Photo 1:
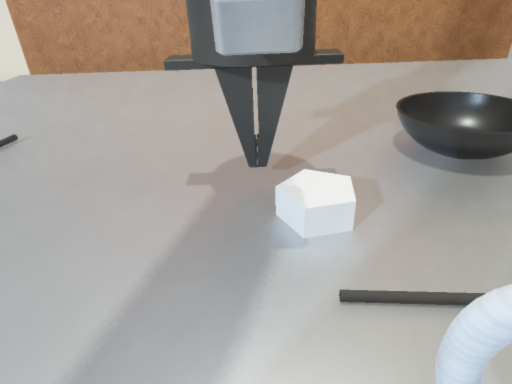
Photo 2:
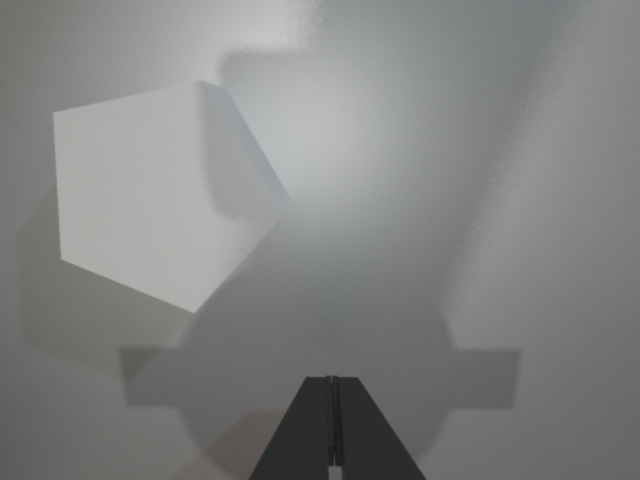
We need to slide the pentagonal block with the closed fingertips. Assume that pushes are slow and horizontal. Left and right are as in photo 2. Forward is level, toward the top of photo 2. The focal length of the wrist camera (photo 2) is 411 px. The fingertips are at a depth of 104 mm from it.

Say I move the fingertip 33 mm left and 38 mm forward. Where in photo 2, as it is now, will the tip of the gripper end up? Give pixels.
(186, 240)

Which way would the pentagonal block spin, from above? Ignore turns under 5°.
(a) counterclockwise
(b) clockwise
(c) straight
b
